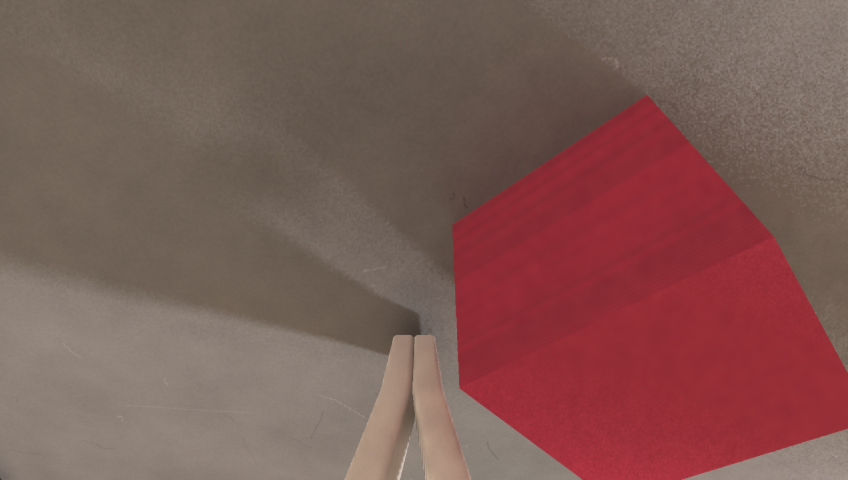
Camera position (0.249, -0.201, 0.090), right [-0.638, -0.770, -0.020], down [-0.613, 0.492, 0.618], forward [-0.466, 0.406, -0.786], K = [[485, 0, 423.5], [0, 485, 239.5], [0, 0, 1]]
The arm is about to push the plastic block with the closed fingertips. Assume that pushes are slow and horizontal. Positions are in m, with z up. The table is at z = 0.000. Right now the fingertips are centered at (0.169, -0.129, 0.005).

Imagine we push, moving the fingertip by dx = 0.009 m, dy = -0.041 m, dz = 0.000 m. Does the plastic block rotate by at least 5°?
Yes

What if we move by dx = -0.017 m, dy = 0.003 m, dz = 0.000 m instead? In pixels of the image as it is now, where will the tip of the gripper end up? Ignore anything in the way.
(445, 389)

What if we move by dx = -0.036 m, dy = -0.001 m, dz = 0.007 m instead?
(496, 433)

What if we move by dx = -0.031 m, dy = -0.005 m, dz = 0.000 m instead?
(495, 401)

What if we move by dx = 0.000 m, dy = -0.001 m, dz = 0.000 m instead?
(417, 355)
